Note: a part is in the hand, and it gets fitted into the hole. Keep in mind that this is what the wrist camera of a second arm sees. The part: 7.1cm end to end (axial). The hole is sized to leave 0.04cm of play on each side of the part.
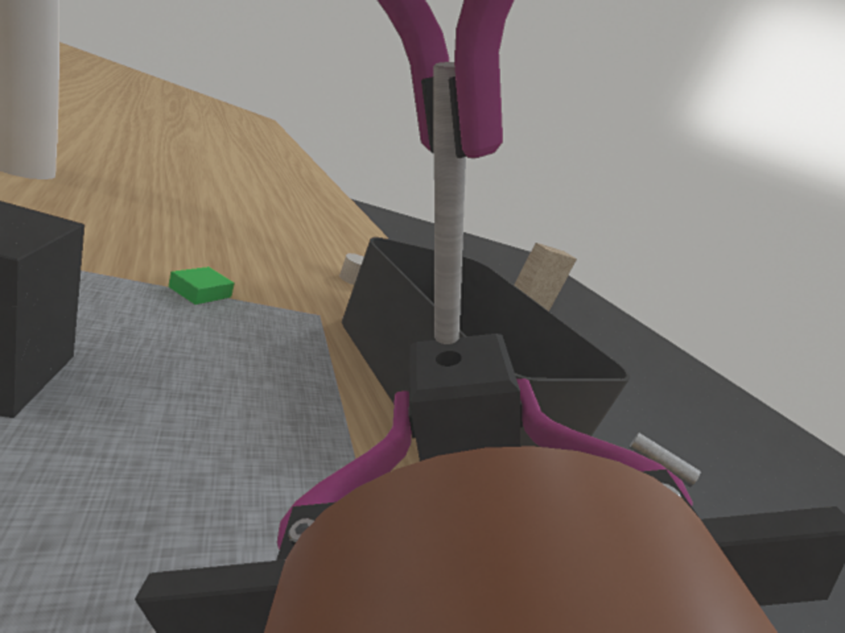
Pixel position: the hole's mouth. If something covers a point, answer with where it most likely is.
(448, 358)

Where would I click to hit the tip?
(446, 337)

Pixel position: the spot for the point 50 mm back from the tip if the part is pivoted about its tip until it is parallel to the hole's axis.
(428, 162)

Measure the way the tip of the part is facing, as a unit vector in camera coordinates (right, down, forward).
[0.01, 0.80, 0.60]

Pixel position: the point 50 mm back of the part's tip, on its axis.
(449, 167)

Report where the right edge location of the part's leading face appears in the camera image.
(458, 336)

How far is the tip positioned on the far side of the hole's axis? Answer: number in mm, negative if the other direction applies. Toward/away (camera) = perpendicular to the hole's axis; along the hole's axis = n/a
0.0

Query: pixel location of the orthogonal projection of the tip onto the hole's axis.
(446, 337)

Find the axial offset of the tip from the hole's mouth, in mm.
7.8 mm

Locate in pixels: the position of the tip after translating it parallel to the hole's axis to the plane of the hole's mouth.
(448, 358)

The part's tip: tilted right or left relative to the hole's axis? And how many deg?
left, 5°

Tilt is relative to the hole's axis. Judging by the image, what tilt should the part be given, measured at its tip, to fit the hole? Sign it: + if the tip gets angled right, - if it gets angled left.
5°

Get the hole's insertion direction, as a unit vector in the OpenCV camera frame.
[0.10, 0.85, 0.51]

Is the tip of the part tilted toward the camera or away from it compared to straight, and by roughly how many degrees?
Away from the camera, 6°

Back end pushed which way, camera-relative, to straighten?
Away from the camera.
